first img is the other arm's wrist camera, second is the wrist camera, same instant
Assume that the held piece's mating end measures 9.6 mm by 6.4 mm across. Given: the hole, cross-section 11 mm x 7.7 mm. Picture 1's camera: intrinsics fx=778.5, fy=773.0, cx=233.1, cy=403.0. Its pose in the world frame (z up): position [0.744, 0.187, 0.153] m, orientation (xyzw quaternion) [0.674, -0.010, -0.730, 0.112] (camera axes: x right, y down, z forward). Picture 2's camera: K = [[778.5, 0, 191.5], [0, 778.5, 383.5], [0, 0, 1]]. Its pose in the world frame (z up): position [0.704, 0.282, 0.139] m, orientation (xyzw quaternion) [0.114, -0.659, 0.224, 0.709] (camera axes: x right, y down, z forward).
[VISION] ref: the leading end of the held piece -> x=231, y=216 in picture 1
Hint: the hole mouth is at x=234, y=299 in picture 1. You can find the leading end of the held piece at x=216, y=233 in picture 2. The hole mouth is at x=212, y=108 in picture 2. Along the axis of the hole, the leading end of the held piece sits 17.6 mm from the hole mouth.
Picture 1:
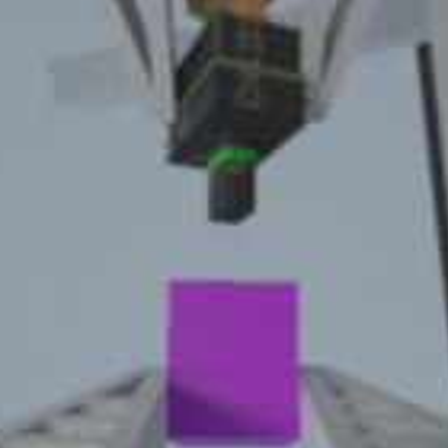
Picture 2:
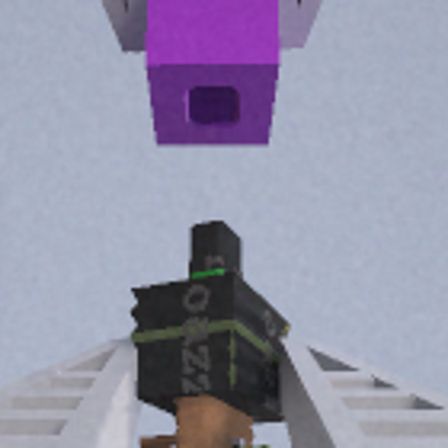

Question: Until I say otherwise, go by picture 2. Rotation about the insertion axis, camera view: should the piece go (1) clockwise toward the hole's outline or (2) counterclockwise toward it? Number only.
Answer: 1
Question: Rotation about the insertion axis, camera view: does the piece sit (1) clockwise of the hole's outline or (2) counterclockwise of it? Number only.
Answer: 2
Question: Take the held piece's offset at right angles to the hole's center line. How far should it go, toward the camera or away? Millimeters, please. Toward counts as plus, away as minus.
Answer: +9 mm
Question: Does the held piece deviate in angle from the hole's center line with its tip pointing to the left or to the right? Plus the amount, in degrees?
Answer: 0°
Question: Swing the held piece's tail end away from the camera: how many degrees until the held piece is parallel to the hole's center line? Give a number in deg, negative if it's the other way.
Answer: 2
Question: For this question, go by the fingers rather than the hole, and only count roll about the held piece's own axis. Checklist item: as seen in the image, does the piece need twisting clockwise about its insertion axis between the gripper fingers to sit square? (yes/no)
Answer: Yes
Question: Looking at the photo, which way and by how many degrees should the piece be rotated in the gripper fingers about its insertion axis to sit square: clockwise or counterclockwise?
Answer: clockwise, 24°
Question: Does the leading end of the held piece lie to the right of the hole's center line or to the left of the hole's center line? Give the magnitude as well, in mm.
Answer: right, 1 mm
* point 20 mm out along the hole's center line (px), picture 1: x=234, y=183
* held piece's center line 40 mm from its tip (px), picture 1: x=232, y=4
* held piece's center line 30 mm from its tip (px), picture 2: x=216, y=407
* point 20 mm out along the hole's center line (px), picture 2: x=212, y=223
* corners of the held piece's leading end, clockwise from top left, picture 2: x=188, y=225, x=222, y=219, x=243, y=241, x=210, y=247
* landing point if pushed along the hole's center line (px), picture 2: x=216, y=138
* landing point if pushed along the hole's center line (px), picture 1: x=231, y=312
